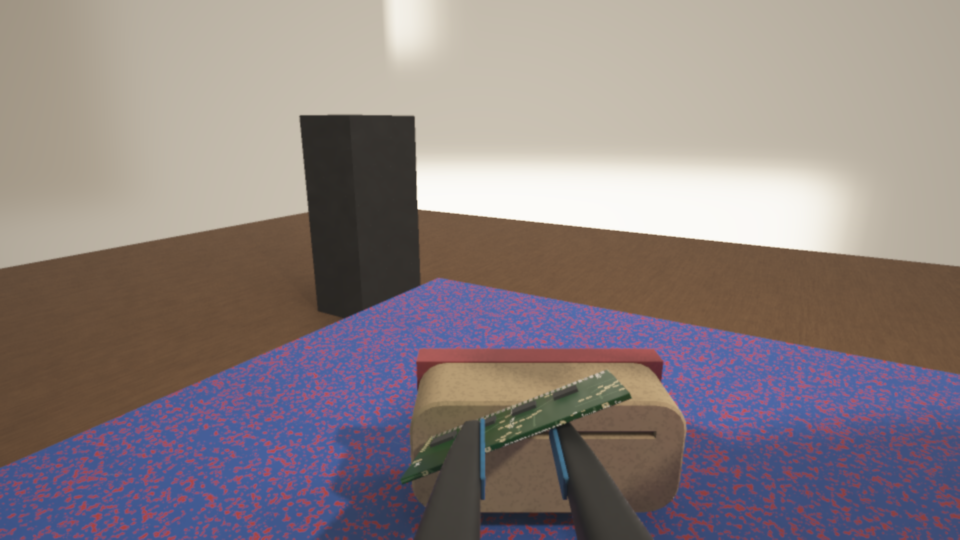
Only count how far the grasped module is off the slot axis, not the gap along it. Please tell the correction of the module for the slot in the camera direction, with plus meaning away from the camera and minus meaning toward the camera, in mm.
+15.3 mm

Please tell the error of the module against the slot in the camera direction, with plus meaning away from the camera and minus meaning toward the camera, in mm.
-15.3 mm

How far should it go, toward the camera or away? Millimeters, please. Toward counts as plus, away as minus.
-15.3 mm

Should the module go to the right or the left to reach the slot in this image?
The right

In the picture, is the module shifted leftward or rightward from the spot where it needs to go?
It's shifted leftward.

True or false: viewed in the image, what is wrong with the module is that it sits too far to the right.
False

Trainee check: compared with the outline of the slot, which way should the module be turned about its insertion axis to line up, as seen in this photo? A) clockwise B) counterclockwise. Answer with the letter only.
A

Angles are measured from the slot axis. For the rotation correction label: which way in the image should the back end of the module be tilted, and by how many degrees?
Right, 2°

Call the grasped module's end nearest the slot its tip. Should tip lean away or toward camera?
toward

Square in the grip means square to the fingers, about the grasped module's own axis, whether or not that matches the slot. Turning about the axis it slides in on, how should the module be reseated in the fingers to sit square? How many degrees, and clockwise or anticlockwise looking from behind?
22 degrees clockwise

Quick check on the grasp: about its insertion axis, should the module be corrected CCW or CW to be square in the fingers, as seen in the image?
CW
